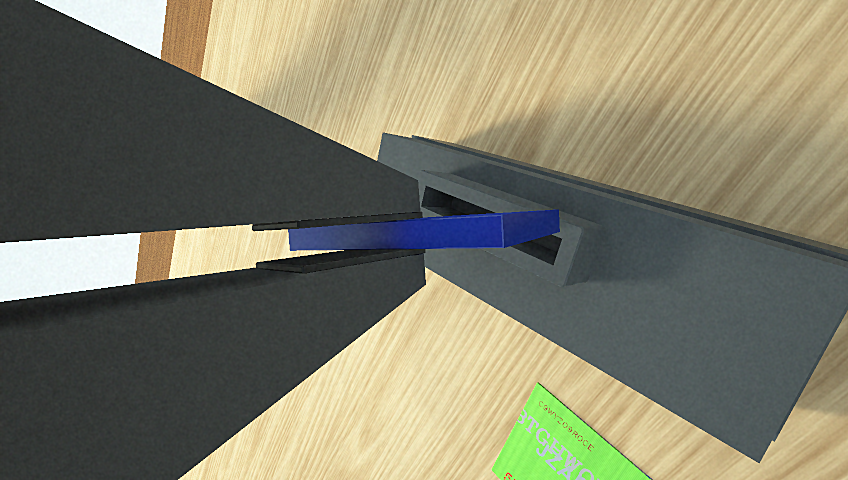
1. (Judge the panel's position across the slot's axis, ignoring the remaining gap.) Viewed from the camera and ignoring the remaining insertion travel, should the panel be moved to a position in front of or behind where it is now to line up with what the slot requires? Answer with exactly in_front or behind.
behind

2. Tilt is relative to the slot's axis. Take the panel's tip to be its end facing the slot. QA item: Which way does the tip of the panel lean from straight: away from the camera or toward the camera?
The tip leans 15° away from the camera.

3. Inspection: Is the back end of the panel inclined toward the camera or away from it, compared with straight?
The back end is inclined 15° toward the camera.

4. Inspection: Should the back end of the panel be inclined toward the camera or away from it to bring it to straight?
The back end should be inclined 15° away from the camera.

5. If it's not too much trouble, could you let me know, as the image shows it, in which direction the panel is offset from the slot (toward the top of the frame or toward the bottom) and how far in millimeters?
Toward the bottom of the frame, 1 mm

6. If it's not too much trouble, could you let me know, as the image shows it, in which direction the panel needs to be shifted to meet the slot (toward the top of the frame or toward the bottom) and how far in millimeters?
Toward the top of the frame, 1 mm

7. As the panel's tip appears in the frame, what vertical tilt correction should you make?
Tip tilted down

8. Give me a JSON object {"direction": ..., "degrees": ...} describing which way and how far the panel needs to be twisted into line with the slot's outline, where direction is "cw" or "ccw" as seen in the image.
{"direction": "cw", "degrees": 21}
